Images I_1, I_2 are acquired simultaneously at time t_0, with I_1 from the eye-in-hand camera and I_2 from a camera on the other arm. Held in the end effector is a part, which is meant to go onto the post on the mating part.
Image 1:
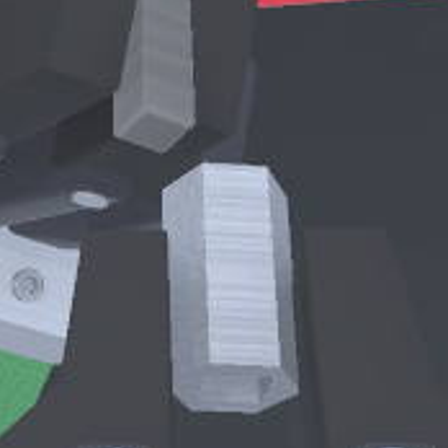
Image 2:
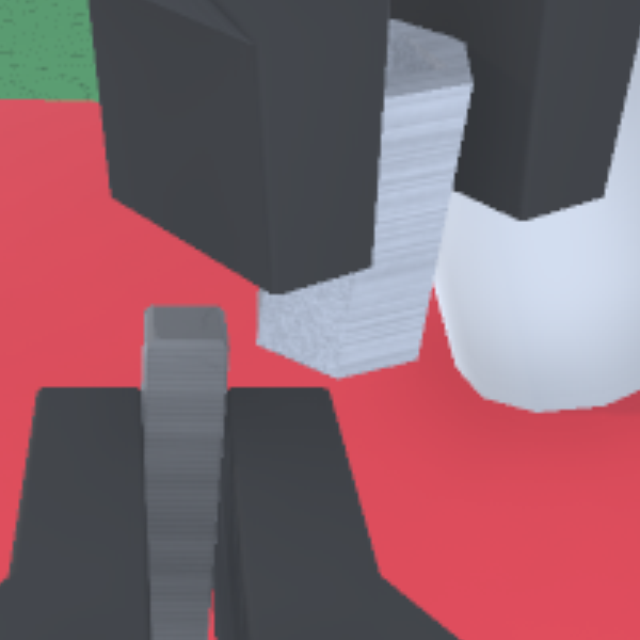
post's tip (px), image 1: (154, 133)
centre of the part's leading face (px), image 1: (224, 191)
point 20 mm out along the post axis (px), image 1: (157, 302)
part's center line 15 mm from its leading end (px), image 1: (230, 319)
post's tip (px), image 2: (186, 322)
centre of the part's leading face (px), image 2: (335, 329)
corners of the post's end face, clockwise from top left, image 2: (151, 304), (218, 305), (223, 340), (153, 338)
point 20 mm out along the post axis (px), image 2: (200, 80)
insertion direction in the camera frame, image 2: [-0.01, 0.85, 0.52]
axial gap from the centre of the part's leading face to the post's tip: 1.4 mm
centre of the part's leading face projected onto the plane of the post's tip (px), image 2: (333, 345)
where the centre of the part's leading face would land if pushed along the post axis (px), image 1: (223, 180)

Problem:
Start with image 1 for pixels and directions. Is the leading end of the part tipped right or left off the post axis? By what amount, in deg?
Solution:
0°

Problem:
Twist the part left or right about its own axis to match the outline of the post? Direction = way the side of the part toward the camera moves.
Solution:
right

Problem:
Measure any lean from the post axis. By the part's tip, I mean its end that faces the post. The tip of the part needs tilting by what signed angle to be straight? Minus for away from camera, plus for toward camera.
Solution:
-4°

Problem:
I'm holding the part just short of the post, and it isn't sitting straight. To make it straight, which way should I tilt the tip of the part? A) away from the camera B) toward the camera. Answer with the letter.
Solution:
A

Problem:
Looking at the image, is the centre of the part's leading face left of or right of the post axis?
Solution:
right

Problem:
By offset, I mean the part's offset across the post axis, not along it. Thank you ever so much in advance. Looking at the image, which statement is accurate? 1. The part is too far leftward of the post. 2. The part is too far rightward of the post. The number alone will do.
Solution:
2

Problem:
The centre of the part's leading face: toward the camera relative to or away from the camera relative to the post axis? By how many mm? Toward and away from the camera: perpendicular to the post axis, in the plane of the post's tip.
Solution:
8.9 mm away

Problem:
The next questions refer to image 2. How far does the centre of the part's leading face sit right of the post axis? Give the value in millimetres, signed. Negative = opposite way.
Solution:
11.3

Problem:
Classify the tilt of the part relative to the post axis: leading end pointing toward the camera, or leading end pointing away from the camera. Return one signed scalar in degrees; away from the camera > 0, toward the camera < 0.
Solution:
3
